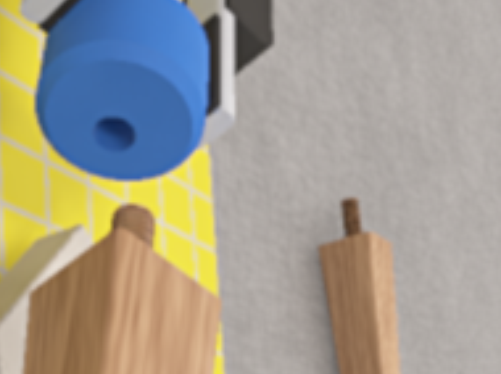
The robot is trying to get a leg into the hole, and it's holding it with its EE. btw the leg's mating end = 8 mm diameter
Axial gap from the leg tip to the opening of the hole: 29.9 mm
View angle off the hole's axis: 40.5°

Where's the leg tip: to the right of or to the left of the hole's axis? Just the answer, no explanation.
Right

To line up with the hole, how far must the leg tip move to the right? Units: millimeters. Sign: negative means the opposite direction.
-5.3
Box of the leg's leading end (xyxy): [112, 202, 155, 234]
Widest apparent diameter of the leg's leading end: 44 px
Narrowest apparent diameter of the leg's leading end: 32 px
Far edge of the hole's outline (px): (112, 151)
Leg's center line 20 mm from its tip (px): (125, 304)

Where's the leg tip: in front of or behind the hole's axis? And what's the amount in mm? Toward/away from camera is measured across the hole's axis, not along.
7.9 mm in front

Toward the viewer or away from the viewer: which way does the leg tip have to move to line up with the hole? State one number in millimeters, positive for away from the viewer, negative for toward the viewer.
7.9
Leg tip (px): (133, 218)
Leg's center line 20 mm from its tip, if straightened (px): (125, 305)
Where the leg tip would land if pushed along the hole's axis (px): (145, 105)
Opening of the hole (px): (114, 134)
